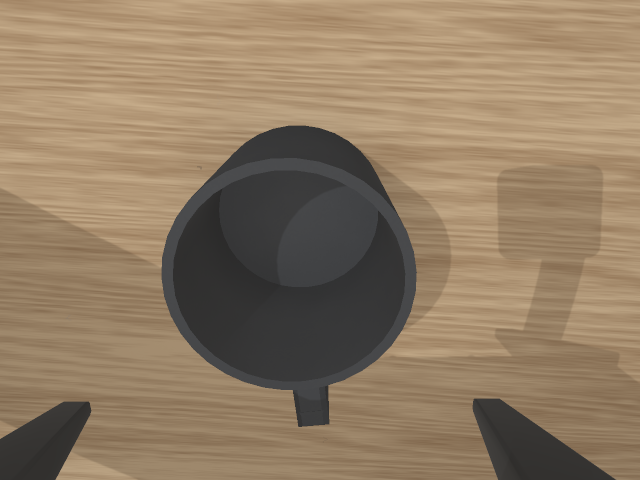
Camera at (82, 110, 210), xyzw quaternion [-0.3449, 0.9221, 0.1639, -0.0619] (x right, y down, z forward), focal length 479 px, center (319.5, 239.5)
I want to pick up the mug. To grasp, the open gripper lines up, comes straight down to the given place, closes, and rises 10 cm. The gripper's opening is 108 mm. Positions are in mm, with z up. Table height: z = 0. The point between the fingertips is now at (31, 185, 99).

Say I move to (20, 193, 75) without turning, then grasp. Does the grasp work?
No

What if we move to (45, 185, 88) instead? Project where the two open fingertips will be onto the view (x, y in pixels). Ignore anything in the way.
(68, 356) and (429, 353)
